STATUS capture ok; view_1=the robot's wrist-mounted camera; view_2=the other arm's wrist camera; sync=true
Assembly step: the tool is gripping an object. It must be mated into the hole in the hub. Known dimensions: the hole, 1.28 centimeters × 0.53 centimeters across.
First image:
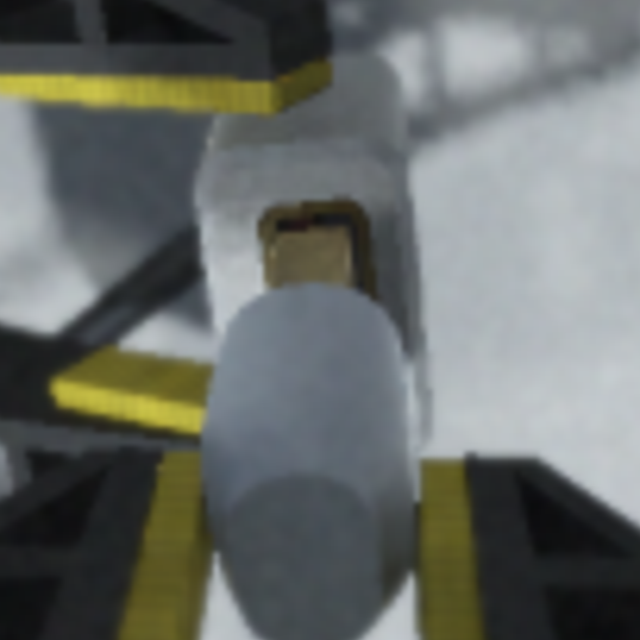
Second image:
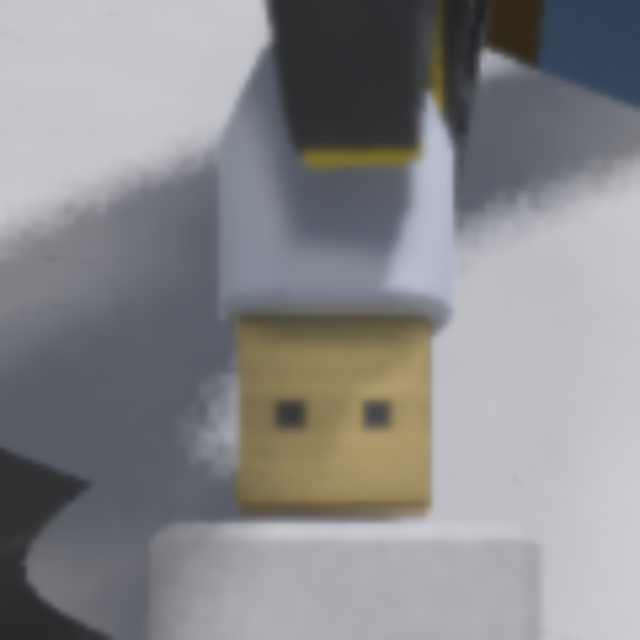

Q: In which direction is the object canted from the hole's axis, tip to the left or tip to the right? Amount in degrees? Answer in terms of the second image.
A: right, 0.1°
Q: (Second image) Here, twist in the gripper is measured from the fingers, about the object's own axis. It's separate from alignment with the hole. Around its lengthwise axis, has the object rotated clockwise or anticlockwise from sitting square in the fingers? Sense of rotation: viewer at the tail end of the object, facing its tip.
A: anticlockwise
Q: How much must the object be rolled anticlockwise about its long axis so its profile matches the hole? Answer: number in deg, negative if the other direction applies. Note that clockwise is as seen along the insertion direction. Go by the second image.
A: 0.0
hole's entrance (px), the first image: x=323, y=308
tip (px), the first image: x=323, y=318
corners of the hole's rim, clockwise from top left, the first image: x=269, y=218, x=354, y=210, x=375, y=394, x=295, y=401
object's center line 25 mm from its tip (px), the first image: x=308, y=519
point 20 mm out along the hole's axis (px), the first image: x=314, y=456
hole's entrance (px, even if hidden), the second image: x=336, y=537
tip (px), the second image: x=335, y=511
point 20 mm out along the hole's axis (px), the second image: x=337, y=227
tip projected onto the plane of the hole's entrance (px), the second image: x=335, y=537
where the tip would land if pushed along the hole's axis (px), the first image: x=323, y=308
